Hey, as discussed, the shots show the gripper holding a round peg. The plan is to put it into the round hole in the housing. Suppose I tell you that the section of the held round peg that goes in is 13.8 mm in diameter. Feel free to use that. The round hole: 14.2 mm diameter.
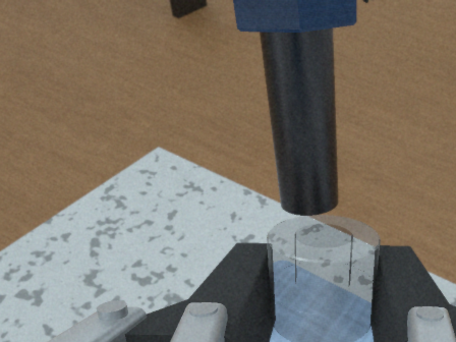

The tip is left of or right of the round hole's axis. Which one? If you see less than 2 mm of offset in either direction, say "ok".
Left
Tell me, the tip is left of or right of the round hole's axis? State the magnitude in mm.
Left, 3.5 mm
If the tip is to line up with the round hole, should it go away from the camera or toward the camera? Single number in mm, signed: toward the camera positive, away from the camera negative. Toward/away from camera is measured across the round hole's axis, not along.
3.0
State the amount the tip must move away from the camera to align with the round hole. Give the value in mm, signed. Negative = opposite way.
-3.0
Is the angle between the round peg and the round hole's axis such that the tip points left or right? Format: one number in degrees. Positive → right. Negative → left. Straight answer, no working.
4
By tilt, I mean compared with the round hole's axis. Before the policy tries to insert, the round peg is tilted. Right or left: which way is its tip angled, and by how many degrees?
Right, 4 degrees
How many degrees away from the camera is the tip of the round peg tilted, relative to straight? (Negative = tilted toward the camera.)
6°
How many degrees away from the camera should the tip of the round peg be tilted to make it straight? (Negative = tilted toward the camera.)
-6°
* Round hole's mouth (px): x=324, y=235
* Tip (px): x=309, y=202
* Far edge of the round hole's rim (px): x=323, y=223
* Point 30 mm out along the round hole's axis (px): x=327, y=98
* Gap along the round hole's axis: 7.1 mm
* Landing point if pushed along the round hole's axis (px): x=309, y=229
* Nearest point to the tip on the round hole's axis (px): x=324, y=207
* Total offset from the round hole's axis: 4.6 mm
